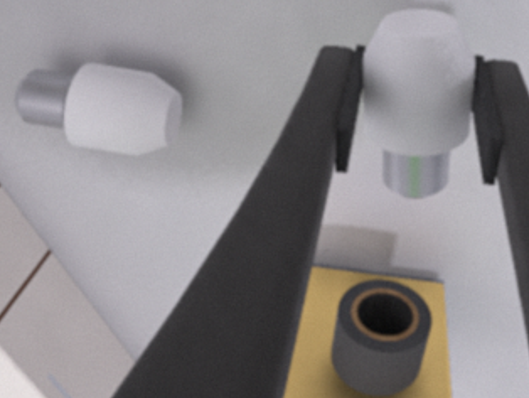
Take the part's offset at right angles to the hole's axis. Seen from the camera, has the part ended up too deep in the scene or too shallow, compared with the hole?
Too shallow

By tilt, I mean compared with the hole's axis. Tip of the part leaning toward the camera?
No

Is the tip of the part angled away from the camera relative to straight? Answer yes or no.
yes

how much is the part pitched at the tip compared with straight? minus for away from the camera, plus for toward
-3°

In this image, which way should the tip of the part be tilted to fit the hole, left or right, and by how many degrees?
Left, 8 degrees
